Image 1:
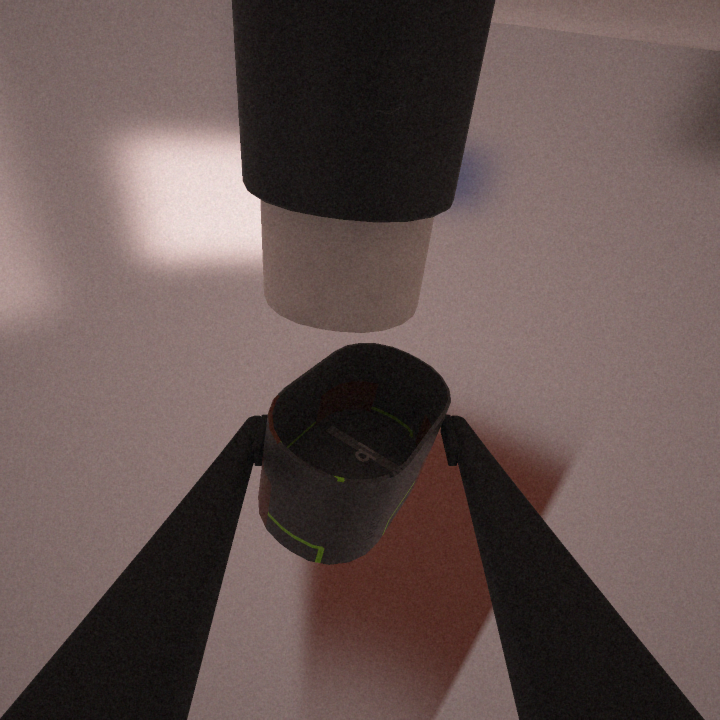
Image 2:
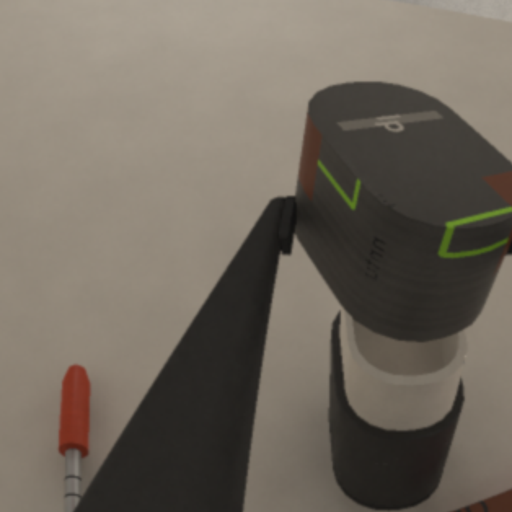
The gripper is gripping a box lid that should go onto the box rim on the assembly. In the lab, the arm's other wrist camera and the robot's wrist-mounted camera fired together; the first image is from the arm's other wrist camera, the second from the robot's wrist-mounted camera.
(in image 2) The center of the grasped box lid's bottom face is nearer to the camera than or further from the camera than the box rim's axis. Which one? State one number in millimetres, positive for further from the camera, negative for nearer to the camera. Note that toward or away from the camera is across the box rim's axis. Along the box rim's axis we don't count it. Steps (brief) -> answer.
Image 2: leading end at (385, 254), box rim at (402, 311)
Image 1: leading end at (367, 399), box rim at (349, 273)
Let g be the gap along the axis, d the offset away from image 2's camera, and s the offset to the right in image 2
s ≈ -6.7 mm
In image 2 it looks 13.9 mm out along the axis: 0.69 g + 0.73 d + 0.02 s = 13.9
In image 1 it looks 33.4 mm out along the axis: 0.91 g - 0.42 d + 0.04 s = 33.4
Solving: g = 31.9 mm, d = -11.0 mm
Answer: -11.0
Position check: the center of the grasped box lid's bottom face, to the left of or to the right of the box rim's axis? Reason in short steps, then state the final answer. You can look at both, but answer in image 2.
Leading end at (385, 254), box rim at (402, 311)
Gap along the axis ≈ 32.0 mm
Pushed straight on, it lands at (376, 336)
Its miss has a component of 22.5 px to the left
Scale that way ≈ 3.38 px/mm
Offset = 22.5 / 3.38 = 6.7 mm
Answer: Left
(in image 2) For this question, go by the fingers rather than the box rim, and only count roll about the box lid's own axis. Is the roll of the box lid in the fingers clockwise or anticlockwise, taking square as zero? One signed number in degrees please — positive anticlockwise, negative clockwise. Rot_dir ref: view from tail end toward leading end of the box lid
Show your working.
Across its leading end, its midline runs from (317, 271) to (445, 239)
Square in the fingers, that would run from (310, 242) to (458, 265)
So it's rolled about 31° anticlockwise
Answer: 31
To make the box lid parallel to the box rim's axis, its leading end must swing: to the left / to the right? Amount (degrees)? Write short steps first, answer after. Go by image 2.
Leading end at (385, 254)
30 mm back along its center line: (410, 157)
If it were straight, that would be at (395, 156)
The difference has a component of 14.8 px to the right
At about 4.38 px/mm, that's 14.8 / 4.38 = 3.4 mm
Its tail end leans asin(3.4 / 30) = 7° that way, so its leading end points to the left
Answer: 7 deg right
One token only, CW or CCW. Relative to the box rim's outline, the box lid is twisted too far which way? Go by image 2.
CCW
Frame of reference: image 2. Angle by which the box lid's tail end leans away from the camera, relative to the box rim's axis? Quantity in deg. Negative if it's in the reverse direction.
1
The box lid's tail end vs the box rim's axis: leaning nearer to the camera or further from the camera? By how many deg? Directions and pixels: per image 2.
1 deg further
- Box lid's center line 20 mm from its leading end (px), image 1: (353, 449)
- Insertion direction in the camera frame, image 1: [0.09, -0.81, -0.58]
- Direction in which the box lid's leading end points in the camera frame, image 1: [0.20, -0.79, -0.58]
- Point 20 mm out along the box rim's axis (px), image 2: (409, 263)
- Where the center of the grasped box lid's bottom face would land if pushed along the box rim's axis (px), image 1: (381, 294)
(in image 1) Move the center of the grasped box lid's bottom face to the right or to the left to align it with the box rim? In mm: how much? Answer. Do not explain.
8.1 mm left
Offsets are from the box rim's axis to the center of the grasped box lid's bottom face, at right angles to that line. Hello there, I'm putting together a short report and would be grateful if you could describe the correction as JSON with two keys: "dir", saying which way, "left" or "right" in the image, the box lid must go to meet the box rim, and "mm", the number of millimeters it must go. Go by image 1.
{"dir": "left", "mm": 8.1}
